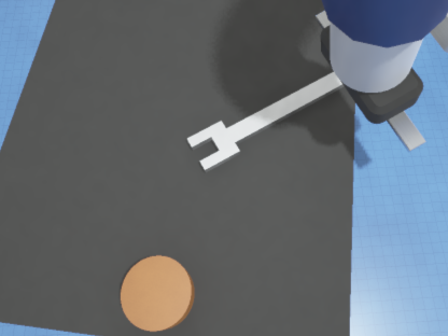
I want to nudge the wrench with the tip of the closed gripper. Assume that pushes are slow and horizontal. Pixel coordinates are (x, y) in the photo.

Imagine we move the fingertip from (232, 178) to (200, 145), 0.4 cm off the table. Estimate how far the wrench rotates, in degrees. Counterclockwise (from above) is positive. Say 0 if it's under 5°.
-15
